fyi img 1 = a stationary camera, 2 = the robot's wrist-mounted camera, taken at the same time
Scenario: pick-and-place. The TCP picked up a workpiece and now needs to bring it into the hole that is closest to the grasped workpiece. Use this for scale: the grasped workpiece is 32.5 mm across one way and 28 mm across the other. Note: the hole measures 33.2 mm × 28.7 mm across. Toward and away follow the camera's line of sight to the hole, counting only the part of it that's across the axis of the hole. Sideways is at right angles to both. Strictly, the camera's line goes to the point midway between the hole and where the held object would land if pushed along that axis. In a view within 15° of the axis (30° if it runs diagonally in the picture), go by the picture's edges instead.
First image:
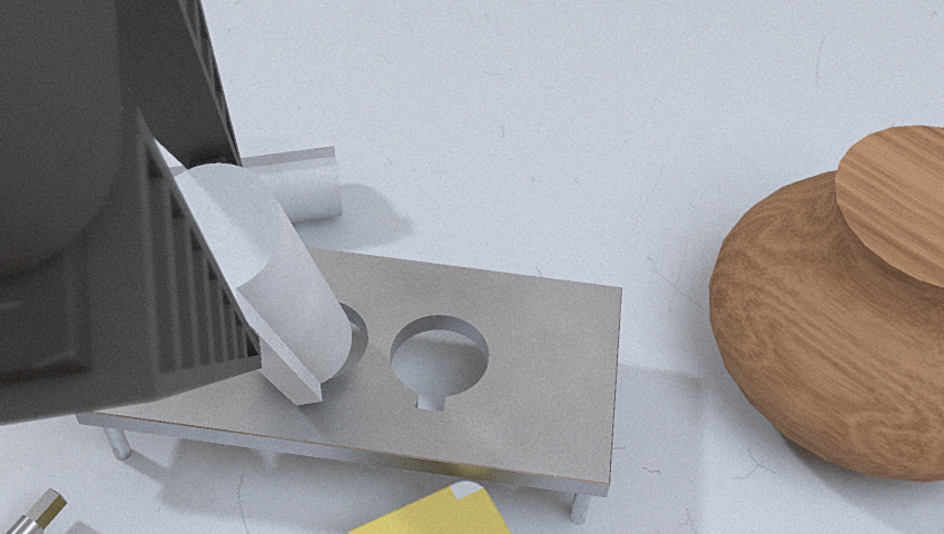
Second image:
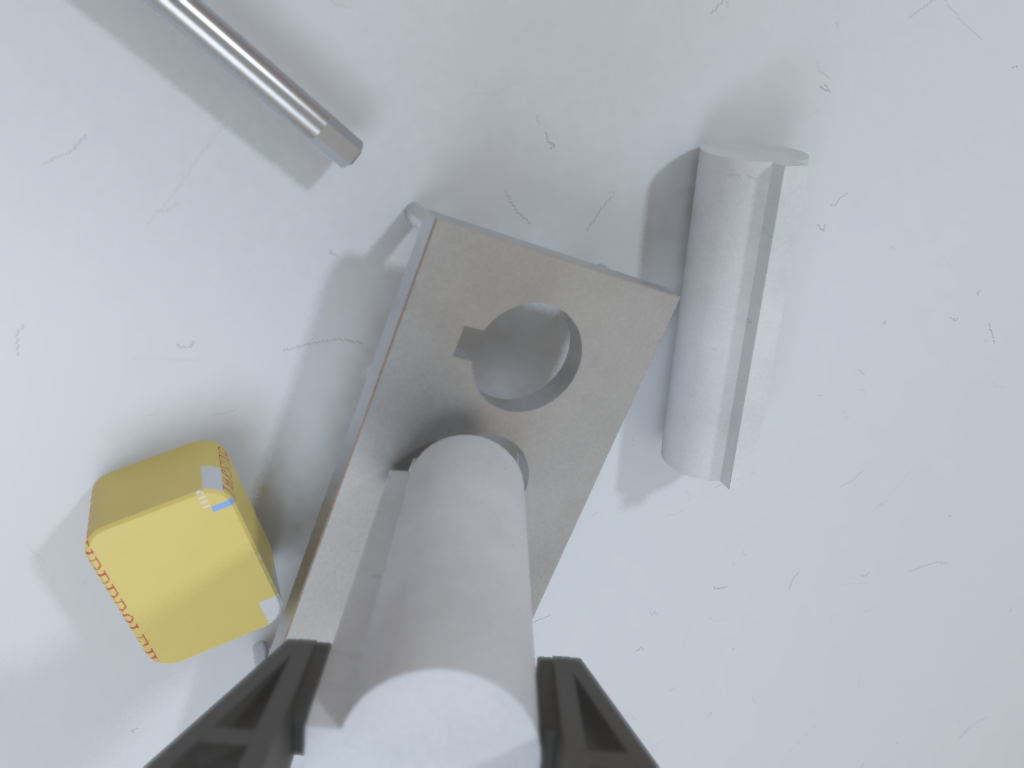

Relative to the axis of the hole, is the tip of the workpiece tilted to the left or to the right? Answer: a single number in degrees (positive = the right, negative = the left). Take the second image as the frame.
13
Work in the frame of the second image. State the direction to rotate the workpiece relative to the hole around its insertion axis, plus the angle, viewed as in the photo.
clockwise, 16°
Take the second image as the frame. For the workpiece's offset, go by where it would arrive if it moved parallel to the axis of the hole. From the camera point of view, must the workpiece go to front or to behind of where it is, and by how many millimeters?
To behind, 6.8 mm
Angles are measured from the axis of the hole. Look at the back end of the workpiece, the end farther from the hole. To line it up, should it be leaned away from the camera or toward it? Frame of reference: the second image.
Away
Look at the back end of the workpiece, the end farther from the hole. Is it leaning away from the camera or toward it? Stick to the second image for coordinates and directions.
Toward it
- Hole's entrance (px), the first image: [318, 338]
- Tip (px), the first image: [302, 339]
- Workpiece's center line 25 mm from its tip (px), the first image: [283, 315]
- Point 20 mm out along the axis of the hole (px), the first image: [313, 297]
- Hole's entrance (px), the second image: [476, 484]
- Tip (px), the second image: [465, 489]
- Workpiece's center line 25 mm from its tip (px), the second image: [461, 536]
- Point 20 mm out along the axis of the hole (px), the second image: [502, 527]
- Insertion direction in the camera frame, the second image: [-0.34, -0.42, 0.84]
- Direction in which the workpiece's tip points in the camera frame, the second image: [-0.01, -0.28, 0.96]
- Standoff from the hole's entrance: 8.9 mm
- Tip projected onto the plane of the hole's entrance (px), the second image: [455, 471]
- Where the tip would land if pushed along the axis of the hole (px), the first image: [304, 357]
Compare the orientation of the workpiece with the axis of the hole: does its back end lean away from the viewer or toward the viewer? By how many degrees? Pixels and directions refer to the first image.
20° toward
